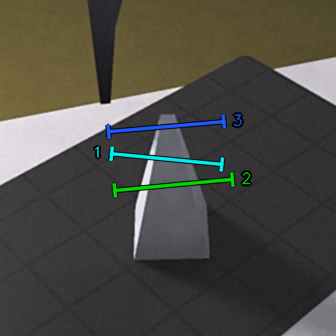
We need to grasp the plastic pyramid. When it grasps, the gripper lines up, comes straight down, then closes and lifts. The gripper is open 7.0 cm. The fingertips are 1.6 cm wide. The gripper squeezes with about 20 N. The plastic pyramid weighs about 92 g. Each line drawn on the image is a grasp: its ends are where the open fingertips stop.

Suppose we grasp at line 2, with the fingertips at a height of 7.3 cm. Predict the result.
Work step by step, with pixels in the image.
Open fingertips: (114, 190) and (232, 179)
Way in: clear.
Between the pads: nothing. They close 1.2 cm to the side of it.
Answer: The fingers miss it, and close on air.
